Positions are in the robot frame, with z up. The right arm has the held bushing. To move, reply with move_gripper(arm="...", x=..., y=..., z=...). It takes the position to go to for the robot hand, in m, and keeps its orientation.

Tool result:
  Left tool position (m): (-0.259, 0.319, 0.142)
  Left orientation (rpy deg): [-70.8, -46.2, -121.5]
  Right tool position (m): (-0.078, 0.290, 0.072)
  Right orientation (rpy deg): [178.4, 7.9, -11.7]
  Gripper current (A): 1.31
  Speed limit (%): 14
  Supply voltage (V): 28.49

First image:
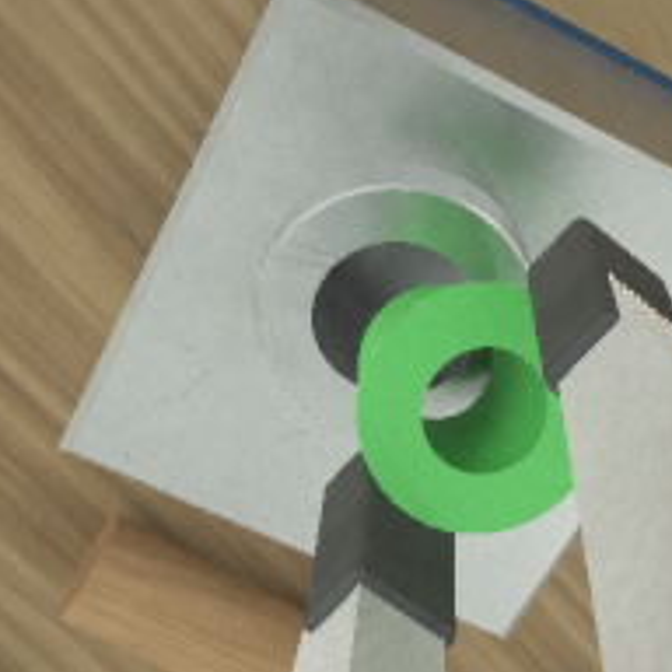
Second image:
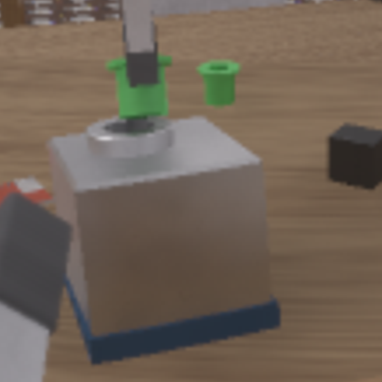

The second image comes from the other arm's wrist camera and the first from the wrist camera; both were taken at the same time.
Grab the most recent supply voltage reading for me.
28.49 V
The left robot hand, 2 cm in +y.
move_gripper(arm="left", x=-0.259, y=0.339, z=0.142)
